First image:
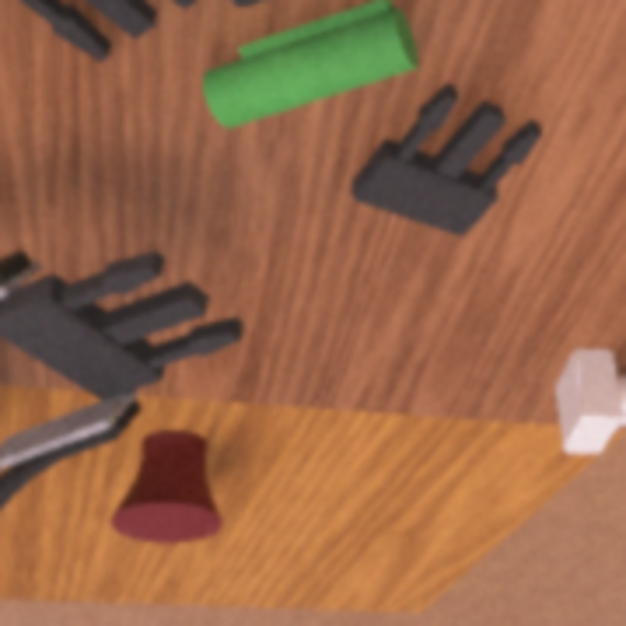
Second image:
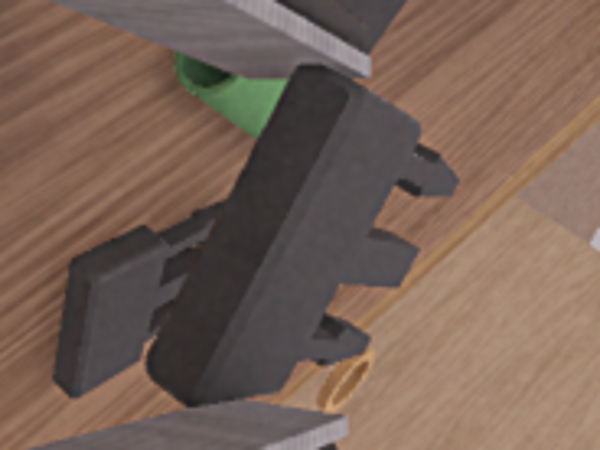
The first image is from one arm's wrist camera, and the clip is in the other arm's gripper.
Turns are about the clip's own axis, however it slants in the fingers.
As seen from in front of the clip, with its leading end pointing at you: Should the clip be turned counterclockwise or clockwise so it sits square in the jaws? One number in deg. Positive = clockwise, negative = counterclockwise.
26

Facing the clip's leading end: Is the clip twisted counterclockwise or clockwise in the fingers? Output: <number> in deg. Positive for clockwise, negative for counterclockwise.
-26

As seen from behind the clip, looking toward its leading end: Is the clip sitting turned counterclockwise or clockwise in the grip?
Clockwise
